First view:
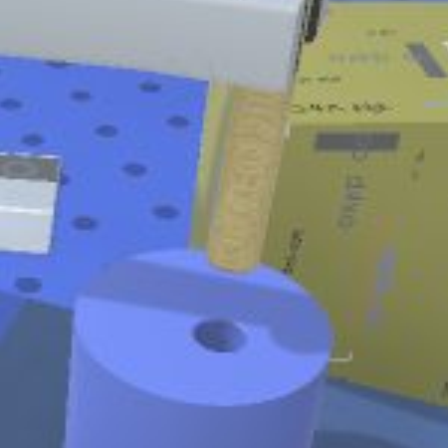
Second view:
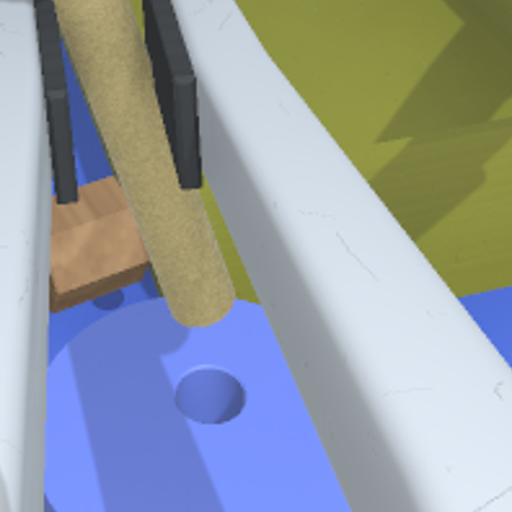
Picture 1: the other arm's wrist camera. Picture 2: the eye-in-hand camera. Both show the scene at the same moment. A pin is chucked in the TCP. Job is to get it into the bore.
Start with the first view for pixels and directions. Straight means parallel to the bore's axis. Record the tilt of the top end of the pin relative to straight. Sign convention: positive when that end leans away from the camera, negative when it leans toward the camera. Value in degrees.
13°

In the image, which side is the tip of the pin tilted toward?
Left

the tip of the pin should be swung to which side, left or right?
right
